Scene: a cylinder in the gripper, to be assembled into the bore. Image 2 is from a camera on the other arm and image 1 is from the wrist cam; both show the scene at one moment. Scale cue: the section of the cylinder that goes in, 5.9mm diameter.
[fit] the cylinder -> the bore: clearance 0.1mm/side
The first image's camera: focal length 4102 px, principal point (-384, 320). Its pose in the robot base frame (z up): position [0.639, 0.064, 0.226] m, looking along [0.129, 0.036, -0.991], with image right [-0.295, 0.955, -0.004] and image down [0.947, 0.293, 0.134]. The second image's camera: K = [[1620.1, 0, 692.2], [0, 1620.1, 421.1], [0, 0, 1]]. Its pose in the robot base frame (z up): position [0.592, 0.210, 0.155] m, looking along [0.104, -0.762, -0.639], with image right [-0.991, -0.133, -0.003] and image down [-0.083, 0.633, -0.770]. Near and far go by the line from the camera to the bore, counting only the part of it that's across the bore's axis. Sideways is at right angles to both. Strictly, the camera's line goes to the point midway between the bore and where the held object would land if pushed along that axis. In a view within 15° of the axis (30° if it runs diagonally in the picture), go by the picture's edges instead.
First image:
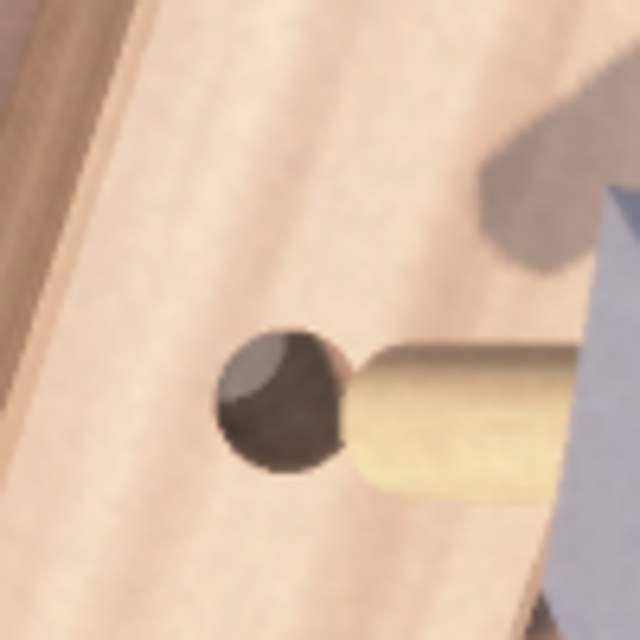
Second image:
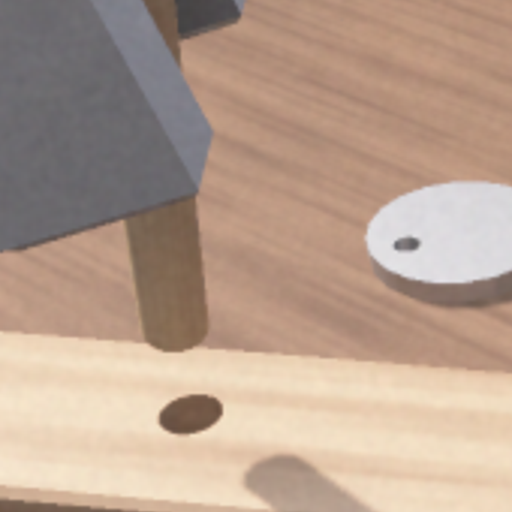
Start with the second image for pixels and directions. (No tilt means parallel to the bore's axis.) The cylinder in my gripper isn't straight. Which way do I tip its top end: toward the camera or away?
Away from the camera.

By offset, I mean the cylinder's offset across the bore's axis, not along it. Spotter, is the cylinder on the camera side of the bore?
Yes

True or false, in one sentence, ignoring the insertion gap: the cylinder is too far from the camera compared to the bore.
False, it is not too far from the camera.

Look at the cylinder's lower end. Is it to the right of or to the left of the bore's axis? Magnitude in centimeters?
0.1 cm right

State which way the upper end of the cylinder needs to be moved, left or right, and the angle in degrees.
Left, 4 degrees

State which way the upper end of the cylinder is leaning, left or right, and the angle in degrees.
Right, 4 degrees
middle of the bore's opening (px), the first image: (287, 401)
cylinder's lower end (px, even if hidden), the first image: (405, 419)
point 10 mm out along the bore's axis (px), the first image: (328, 440)
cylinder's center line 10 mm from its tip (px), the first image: (535, 424)
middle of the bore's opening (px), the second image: (190, 414)
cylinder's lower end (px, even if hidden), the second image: (175, 329)
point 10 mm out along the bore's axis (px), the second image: (168, 329)
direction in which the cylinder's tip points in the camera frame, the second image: [-0.18, 0.56, 0.81]
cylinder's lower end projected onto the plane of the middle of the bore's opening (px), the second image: (201, 430)
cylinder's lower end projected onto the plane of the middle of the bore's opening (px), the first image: (351, 374)
